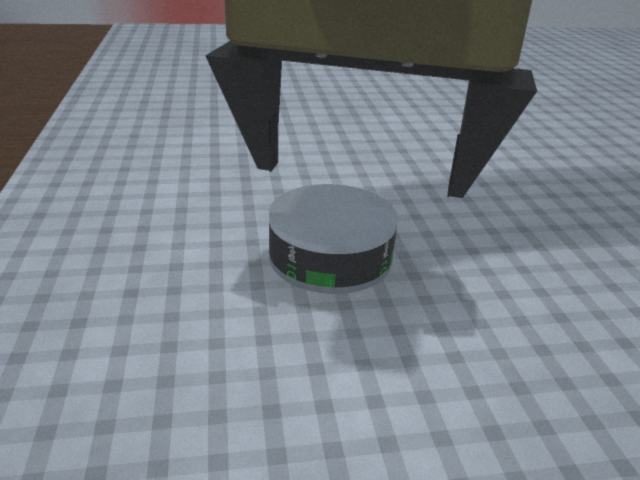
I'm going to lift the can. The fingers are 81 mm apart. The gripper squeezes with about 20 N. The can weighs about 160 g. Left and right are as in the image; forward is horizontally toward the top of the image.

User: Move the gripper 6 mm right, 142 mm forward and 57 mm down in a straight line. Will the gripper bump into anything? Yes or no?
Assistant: No
